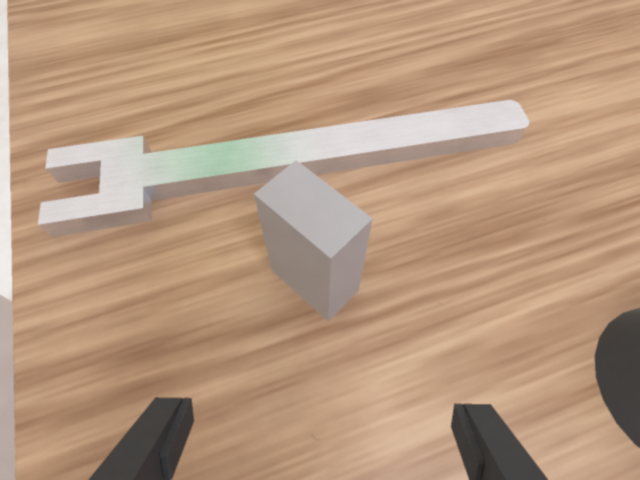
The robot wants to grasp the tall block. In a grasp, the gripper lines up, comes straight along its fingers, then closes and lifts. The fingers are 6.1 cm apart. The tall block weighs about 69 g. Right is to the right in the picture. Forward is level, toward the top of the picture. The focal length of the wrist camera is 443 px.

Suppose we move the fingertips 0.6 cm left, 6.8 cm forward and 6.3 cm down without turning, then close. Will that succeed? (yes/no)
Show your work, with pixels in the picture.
Open fingertips: (236, 266) and (377, 268)
Their height above the table: 4.8 cm
Way in: clear.
The fingers overlap it by 1.3 cm from their tips.
They meet a corner or a slope.
That's too steep for friction to hold.
Answer: no

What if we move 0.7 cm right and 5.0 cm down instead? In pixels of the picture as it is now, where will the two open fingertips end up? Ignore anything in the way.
(251, 431) and (433, 435)

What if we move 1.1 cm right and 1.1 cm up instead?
(230, 400) and (516, 406)
